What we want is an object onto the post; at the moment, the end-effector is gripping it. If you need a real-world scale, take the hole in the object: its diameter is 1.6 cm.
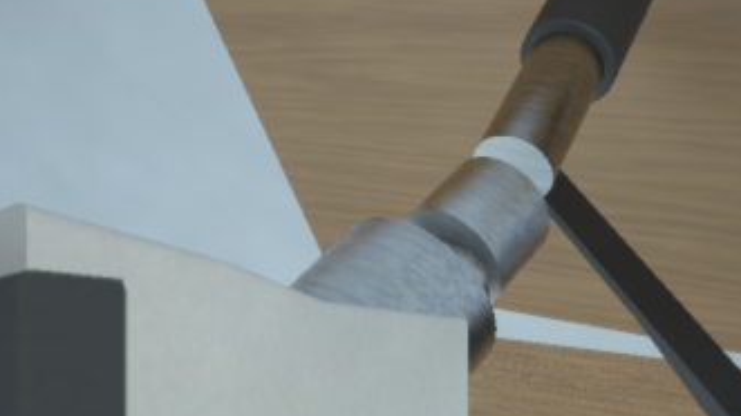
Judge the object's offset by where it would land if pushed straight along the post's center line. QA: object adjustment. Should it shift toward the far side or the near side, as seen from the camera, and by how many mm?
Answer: Far side, 5.0 mm
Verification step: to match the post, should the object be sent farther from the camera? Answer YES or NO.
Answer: YES
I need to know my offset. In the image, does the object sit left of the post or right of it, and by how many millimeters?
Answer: Right of it, 1.0 mm
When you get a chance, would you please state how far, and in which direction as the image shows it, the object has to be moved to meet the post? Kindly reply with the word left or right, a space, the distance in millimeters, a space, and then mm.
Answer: left 1.0 mm
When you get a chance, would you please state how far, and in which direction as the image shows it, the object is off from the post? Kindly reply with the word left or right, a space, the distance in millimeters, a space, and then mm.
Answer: right 1.0 mm
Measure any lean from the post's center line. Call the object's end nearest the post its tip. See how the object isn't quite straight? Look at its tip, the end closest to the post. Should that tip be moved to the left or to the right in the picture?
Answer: Left
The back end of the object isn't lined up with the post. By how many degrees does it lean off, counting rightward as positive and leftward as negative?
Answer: -12°
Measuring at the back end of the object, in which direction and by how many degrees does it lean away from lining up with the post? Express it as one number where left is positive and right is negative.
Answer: +12°
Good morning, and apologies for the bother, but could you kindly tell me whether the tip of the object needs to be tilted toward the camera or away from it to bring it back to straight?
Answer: Toward
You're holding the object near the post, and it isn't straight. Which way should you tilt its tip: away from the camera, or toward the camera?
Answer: toward
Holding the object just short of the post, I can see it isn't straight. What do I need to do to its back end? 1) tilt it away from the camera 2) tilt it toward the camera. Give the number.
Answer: 1
